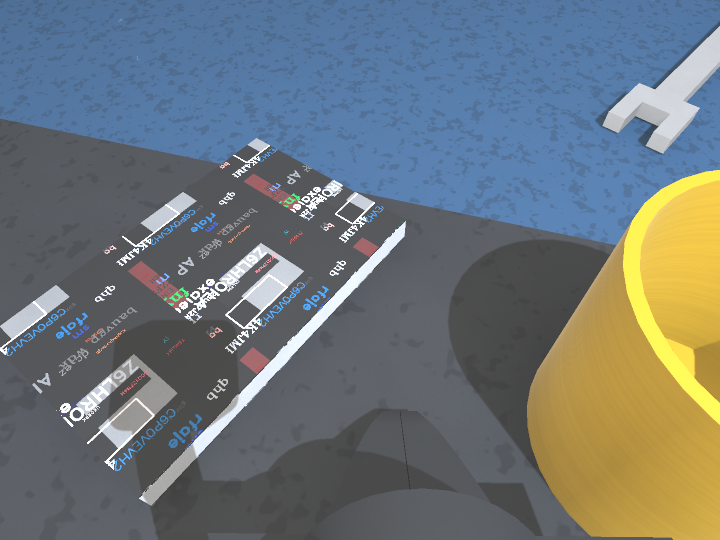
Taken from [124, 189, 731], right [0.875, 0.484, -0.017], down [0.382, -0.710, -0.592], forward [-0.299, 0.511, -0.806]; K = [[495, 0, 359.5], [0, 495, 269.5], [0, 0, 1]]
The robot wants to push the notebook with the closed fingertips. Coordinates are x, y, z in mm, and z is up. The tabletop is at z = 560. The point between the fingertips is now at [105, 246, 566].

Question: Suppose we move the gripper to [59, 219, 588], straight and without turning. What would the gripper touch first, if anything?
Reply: Nothing
